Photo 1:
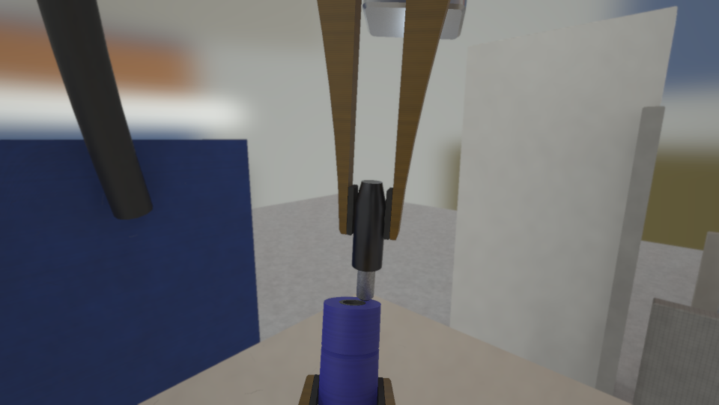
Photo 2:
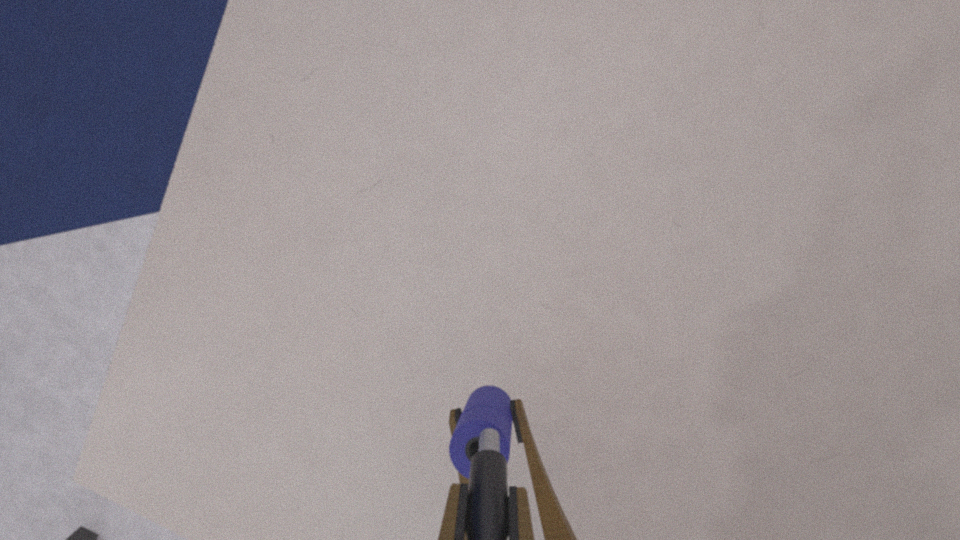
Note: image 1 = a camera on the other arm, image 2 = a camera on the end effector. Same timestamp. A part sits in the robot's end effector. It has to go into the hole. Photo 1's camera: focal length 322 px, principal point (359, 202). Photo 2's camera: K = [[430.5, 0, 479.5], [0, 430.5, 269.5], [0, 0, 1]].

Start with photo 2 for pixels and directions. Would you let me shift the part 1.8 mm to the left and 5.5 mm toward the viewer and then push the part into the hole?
No. That move goes the wrong way. Tilt the part's back end 7 degrees to the left and 17 degrees toward the viewer, pivoting on its tip. Move the part 1.8 mm to the left and 5.5 mm away from the viewer. Then slide it straight in.
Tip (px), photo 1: (364, 297)
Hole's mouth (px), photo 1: (352, 302)
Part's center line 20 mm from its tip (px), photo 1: (368, 237)
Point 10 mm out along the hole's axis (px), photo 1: (354, 268)
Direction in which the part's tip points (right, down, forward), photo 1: [-0.05, 0.97, 0.23]
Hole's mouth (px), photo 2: (479, 450)
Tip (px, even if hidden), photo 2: (489, 434)
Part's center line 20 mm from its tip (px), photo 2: (488, 493)
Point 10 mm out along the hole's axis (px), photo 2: (475, 467)
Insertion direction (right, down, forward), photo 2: [0.10, -0.01, 0.99]
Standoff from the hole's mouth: 0.7 mm
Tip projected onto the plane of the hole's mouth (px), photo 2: (489, 433)
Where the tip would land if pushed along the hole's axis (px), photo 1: (364, 300)
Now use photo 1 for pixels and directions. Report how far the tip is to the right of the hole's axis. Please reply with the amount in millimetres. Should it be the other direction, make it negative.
3.7
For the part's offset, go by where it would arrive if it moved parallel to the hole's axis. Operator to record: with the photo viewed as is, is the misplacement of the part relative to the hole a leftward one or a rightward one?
Rightward
